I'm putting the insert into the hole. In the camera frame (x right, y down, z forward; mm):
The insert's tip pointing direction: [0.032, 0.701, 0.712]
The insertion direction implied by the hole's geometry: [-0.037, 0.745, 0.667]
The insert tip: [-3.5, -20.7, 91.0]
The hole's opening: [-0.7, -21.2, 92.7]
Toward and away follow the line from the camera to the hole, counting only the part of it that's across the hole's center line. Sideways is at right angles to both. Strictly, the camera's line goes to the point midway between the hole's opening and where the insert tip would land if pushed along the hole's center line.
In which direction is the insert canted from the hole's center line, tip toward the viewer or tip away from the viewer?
Away
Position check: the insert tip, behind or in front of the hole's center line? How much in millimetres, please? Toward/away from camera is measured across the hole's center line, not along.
In front, 1.6 mm
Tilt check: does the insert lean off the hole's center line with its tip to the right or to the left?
Right
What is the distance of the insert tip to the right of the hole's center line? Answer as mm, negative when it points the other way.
-2.8
